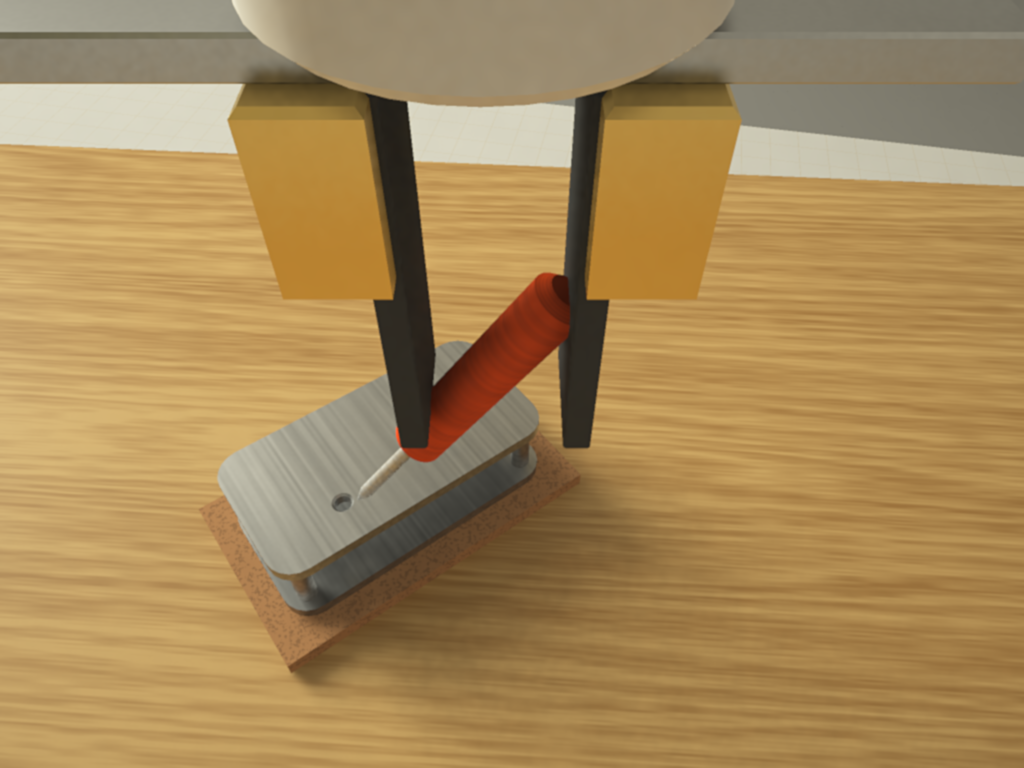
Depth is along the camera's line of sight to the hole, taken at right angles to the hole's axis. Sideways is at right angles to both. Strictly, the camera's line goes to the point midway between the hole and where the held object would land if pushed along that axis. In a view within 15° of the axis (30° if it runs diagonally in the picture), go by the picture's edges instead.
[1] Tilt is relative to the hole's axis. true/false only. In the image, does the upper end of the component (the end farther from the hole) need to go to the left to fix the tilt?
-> true
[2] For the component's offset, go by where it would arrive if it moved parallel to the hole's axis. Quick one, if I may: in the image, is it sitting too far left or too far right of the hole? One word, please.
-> right
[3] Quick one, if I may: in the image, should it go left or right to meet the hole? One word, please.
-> left
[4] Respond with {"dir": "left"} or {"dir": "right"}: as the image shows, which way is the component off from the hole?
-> {"dir": "right"}
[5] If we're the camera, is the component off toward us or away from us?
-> toward us
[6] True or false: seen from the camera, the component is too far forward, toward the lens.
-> True
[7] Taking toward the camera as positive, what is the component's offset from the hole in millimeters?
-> 5.1 mm
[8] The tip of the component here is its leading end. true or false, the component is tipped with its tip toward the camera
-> false
